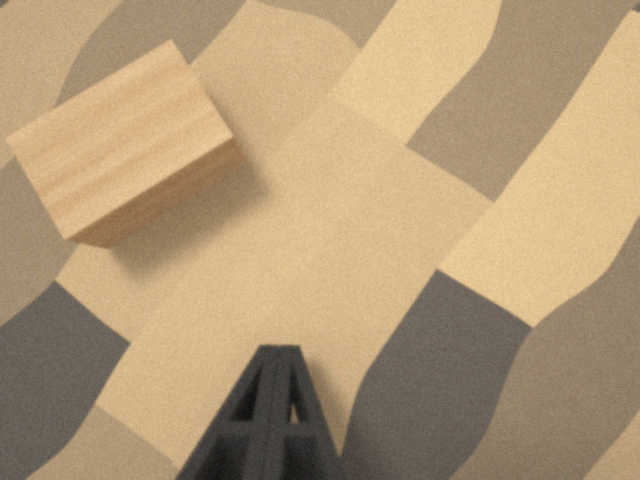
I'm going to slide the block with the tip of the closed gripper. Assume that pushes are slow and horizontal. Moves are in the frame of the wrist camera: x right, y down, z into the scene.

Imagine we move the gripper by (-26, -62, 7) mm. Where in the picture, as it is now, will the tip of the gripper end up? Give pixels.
(182, 115)

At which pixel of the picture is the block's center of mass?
(137, 151)

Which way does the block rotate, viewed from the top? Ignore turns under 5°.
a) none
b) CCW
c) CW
b
